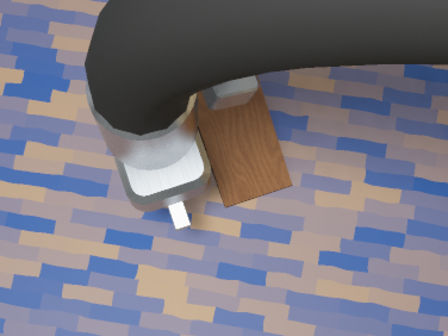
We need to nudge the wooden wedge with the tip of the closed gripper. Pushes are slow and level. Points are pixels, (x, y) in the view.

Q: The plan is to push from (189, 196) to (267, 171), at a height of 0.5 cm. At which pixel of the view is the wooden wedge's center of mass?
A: (235, 128)

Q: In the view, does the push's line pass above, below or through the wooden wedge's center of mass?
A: Below it

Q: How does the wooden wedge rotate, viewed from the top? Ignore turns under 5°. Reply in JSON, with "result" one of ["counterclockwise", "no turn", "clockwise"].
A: {"result": "counterclockwise"}
